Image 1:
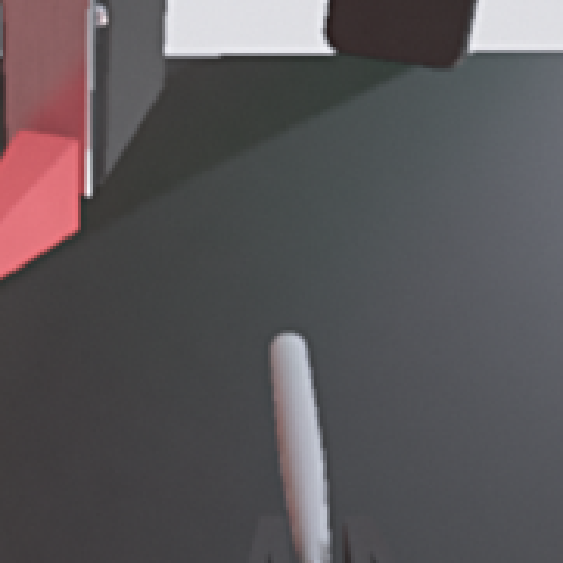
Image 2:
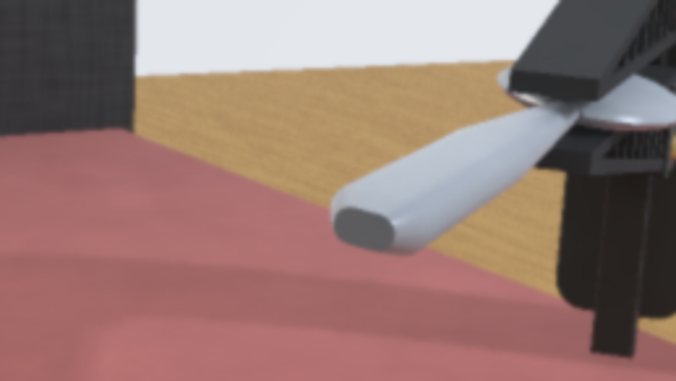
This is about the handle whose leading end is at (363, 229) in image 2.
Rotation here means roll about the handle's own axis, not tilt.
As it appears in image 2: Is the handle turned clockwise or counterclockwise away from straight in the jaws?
Clockwise

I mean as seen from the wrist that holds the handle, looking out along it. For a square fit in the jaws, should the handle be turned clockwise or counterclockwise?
Clockwise
